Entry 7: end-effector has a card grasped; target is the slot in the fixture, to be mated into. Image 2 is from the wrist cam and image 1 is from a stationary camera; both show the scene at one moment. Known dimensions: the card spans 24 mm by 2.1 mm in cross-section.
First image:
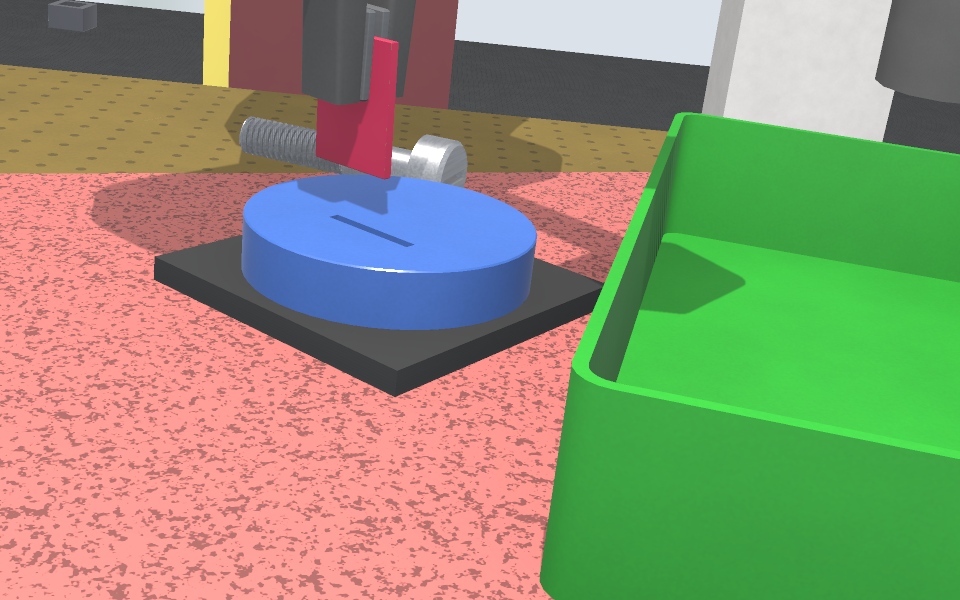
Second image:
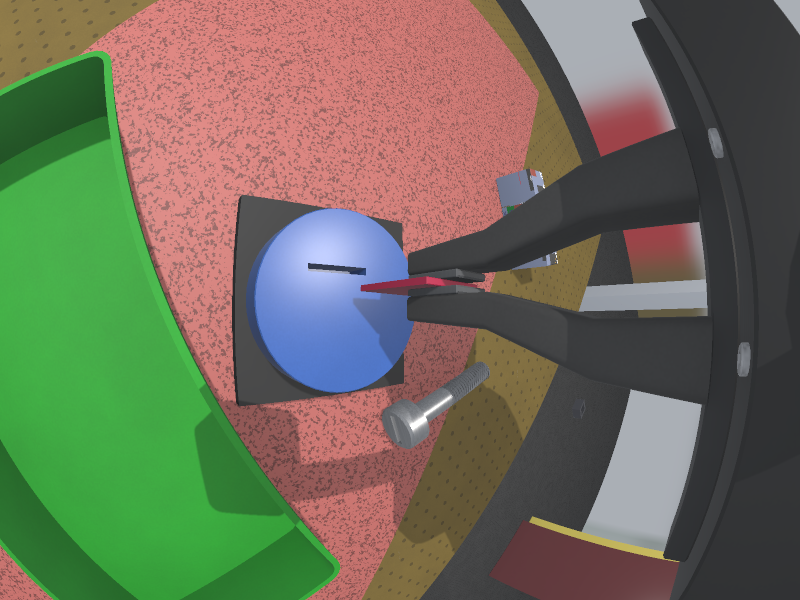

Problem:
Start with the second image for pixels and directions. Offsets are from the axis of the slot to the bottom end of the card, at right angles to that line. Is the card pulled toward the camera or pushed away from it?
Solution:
pushed

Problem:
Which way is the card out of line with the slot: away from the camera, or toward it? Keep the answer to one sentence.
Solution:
It is out of line away from the camera.

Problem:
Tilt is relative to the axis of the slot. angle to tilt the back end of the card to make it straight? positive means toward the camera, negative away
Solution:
+2°

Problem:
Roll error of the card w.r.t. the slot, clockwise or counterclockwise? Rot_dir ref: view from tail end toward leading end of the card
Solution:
clockwise

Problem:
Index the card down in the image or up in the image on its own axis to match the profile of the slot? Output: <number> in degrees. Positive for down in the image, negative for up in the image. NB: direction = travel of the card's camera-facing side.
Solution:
2
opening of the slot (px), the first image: (371, 230)
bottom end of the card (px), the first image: (352, 167)
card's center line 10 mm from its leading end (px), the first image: (354, 126)
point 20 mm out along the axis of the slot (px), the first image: (377, 147)
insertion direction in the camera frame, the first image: [-0.11, 0.92, 0.37]
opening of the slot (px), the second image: (338, 269)
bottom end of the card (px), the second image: (387, 291)
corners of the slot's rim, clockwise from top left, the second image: (308, 263), (366, 268), (366, 275), (307, 271)
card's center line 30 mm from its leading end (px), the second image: (449, 284)
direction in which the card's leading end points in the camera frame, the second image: [-0.65, 0.03, 0.76]
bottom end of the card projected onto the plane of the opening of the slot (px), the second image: (371, 292)
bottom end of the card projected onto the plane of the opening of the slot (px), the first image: (349, 206)
